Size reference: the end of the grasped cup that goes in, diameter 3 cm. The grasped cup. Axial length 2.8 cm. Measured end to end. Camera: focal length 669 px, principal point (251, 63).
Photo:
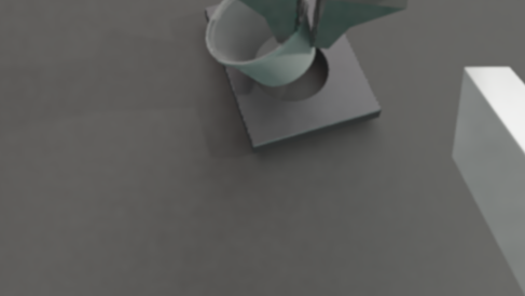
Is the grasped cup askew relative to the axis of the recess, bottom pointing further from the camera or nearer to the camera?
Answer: nearer
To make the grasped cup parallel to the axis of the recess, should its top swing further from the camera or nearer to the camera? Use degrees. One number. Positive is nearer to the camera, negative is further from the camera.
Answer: 4
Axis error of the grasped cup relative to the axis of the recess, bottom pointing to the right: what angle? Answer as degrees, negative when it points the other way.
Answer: 27
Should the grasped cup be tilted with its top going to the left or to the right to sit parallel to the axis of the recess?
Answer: right
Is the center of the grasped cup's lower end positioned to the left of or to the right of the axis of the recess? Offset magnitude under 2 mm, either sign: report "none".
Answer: left
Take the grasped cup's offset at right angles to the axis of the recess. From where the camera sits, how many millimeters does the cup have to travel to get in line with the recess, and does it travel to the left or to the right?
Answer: 3.6 mm, to the right
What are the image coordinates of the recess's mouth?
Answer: (290, 68)
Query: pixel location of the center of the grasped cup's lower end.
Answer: (283, 57)
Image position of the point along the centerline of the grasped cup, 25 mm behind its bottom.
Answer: (257, 22)
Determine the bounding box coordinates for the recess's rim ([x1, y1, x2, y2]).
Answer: [252, 36, 329, 101]
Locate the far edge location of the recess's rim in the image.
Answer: (293, 36)
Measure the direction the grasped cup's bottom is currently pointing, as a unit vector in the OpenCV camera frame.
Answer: [0.45, 0.57, 0.68]
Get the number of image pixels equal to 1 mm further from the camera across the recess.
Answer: 1.9
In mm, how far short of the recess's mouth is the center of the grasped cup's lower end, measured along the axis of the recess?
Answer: 7.1 mm
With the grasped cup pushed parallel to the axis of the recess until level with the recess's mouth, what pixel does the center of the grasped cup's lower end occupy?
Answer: (282, 66)
